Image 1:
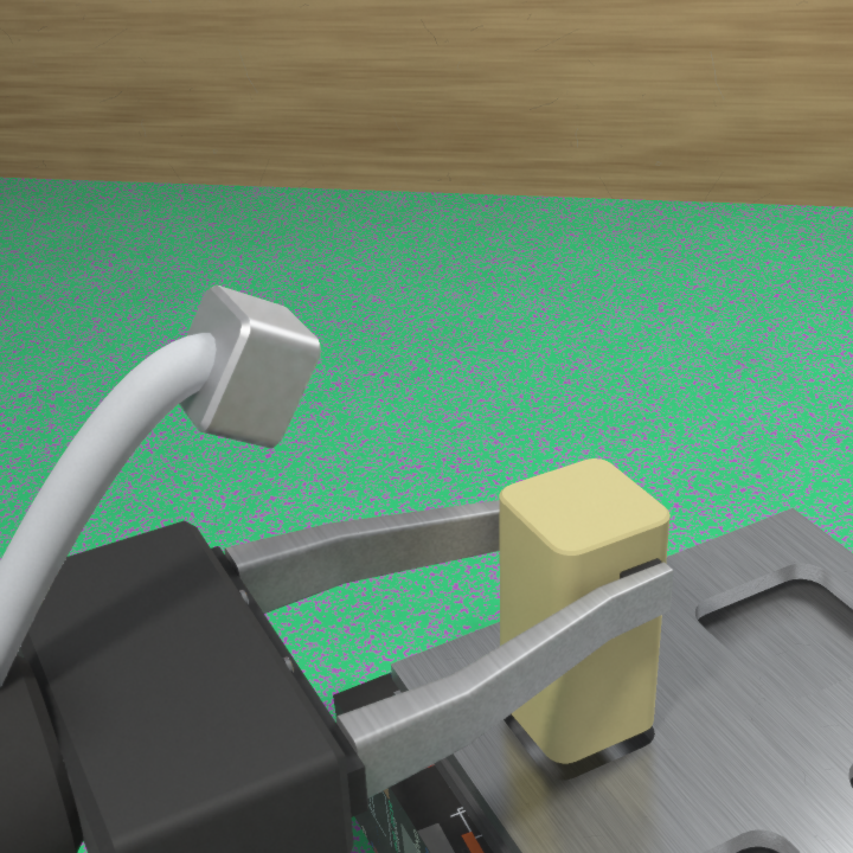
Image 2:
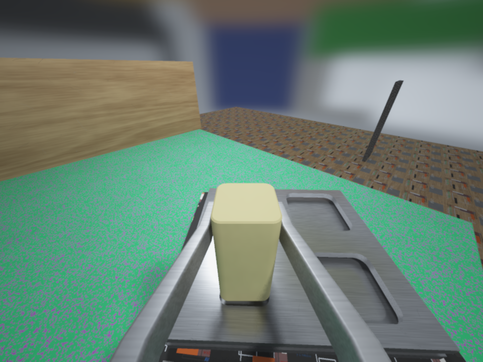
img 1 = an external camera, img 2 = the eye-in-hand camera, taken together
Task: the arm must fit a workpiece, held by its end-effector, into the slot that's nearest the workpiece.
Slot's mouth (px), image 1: [576, 721]
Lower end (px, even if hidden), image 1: [575, 709]
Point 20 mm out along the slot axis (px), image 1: [575, 679]
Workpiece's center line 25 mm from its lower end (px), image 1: [577, 655]
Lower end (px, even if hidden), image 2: [244, 275]
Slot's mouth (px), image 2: [244, 279]
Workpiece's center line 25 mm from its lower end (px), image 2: [244, 259]
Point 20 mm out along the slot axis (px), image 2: [244, 267]
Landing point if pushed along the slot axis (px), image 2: [244, 279]
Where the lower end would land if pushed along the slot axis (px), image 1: [576, 721]

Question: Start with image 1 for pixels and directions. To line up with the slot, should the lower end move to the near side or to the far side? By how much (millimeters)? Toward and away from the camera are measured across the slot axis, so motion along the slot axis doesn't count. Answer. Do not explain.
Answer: 0.0 mm

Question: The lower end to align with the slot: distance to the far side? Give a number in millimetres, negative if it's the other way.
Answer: 0.0

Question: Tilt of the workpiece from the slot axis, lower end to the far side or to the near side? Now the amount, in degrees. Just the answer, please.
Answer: 1 degree to the near side

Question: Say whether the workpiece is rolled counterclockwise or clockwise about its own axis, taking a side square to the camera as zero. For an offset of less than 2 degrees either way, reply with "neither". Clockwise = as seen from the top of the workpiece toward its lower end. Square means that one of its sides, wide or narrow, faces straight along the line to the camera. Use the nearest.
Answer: Counterclockwise

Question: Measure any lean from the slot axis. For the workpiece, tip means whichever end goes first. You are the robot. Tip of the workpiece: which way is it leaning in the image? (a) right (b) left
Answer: b

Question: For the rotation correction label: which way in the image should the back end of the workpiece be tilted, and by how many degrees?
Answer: Left, 2°

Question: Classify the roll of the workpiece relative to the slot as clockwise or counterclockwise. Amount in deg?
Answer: 2 degrees counterclockwise

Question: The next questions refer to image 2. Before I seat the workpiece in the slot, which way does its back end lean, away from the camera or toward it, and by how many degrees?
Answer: Away from the camera, by 2 degrees.

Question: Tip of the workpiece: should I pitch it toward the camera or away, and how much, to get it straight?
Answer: Away, 2°

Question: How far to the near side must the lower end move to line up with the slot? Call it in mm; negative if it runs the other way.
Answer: 0.0
